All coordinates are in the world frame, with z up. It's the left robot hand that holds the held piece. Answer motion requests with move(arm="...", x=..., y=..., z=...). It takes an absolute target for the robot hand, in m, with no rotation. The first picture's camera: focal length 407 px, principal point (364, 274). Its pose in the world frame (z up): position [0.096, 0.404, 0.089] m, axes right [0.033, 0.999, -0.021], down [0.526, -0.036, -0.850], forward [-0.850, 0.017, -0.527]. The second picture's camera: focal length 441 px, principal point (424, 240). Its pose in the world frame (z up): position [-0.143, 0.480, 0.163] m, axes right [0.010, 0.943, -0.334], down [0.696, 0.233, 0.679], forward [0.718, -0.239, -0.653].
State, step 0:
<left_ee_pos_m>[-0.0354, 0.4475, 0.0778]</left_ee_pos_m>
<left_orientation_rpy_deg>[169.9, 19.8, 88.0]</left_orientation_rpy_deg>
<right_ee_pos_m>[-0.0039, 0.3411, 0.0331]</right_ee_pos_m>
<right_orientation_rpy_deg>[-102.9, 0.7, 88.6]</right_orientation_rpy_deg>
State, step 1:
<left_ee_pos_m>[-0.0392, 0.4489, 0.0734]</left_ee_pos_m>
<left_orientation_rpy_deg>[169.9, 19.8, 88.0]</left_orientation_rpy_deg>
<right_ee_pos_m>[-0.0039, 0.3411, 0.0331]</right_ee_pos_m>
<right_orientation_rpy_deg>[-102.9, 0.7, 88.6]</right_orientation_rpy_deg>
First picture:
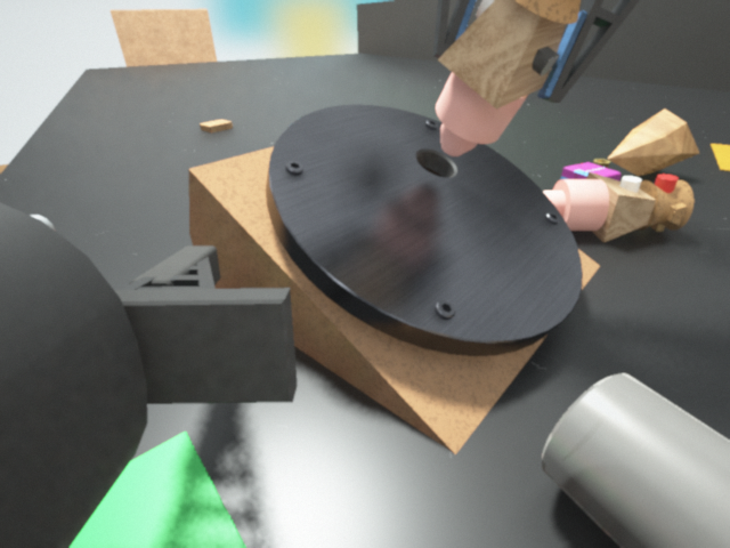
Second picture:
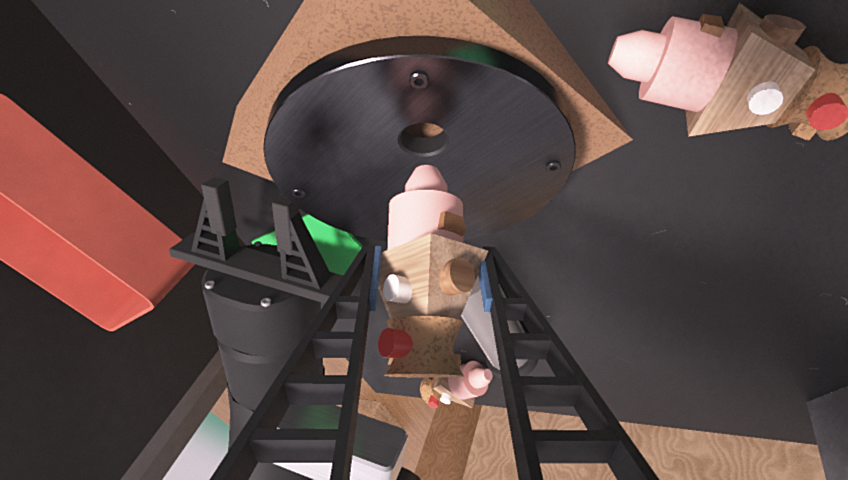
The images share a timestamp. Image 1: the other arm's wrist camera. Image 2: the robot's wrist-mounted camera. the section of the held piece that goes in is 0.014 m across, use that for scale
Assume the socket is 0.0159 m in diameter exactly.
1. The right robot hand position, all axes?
[-0.0039, 0.3411, 0.0331]
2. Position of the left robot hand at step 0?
[-0.0354, 0.4475, 0.0778]
